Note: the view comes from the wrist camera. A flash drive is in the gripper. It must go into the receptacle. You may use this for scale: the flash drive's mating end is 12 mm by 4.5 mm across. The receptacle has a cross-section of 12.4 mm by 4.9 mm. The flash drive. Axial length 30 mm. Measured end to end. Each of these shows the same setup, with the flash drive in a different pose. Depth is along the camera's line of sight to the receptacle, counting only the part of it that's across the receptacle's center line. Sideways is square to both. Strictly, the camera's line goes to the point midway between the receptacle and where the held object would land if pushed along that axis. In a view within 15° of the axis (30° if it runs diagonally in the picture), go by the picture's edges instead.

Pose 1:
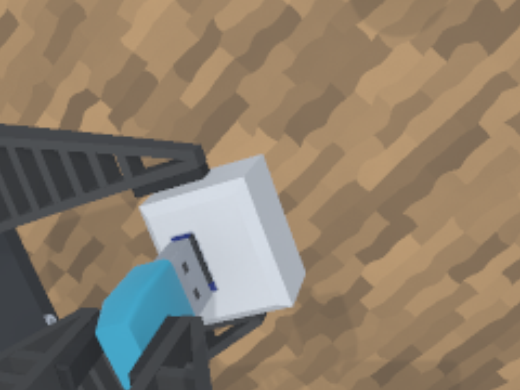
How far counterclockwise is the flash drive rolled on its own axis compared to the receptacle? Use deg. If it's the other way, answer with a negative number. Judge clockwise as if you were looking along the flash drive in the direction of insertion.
0
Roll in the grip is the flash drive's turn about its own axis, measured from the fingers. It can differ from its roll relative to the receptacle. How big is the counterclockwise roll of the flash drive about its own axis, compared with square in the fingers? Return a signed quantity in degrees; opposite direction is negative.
+17

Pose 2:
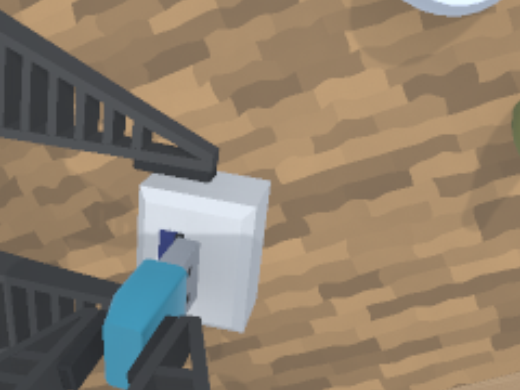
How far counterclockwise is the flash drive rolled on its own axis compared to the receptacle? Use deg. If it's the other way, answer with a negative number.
0
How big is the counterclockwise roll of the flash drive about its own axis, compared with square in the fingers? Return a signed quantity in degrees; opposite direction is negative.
-10

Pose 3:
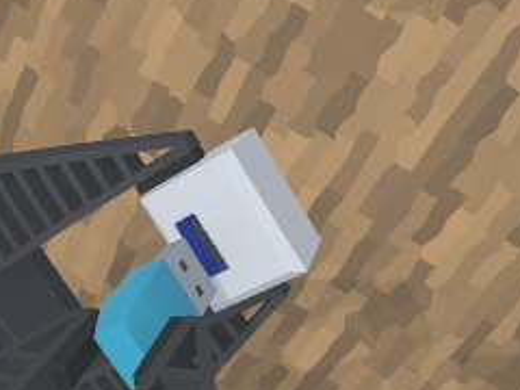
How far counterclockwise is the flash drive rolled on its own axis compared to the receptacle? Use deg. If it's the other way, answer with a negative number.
-2
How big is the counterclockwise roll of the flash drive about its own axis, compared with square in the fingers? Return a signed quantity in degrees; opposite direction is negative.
+27

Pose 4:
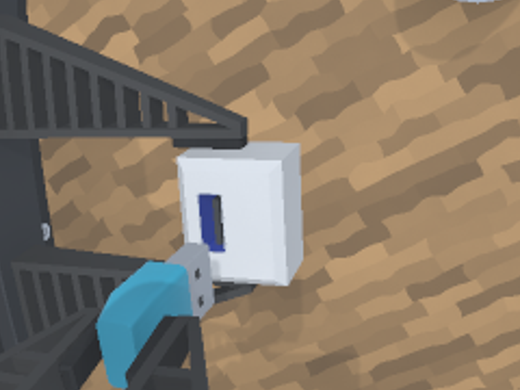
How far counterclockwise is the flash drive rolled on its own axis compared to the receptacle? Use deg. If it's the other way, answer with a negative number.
0
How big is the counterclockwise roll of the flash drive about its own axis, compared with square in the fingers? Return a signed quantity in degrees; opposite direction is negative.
0

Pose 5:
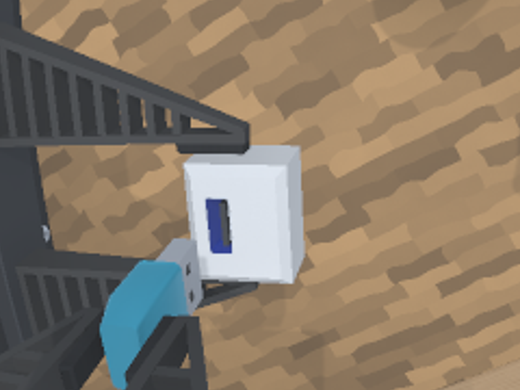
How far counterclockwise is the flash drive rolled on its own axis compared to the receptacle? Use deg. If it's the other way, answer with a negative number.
0
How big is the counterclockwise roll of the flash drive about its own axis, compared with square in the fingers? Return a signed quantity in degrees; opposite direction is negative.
0

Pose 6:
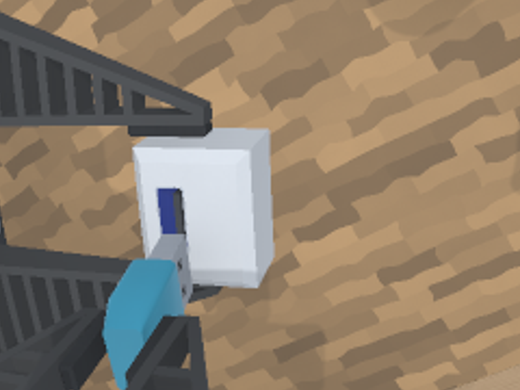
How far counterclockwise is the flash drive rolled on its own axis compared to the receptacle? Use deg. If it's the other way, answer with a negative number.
+1
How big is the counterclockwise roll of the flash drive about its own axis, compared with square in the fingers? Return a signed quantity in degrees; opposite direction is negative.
0

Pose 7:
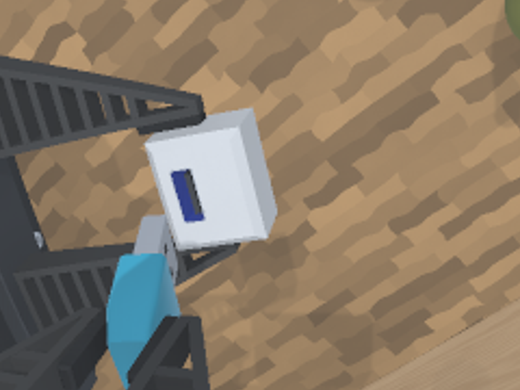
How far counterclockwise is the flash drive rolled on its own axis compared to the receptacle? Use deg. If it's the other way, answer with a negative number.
-9
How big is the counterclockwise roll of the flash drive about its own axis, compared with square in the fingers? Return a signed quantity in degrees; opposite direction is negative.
-1

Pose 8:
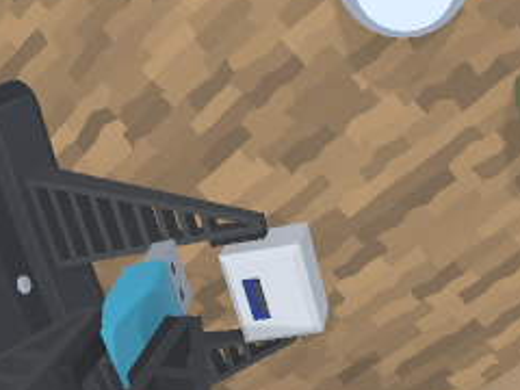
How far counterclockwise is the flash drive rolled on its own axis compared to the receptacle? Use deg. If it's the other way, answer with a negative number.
-1
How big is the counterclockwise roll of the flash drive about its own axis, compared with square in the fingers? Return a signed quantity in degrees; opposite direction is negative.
+11
